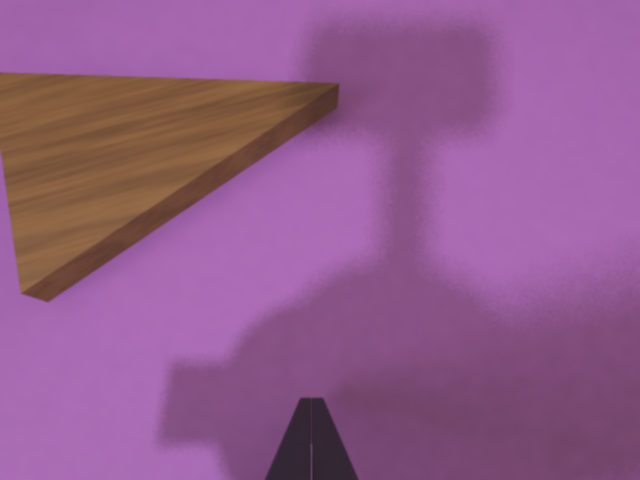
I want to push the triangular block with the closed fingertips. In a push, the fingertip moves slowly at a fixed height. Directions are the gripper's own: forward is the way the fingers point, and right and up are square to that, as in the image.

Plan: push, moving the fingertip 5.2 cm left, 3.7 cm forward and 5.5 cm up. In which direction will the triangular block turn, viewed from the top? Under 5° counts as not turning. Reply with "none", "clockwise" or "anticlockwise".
none

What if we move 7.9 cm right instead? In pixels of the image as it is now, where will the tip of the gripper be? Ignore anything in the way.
(607, 403)
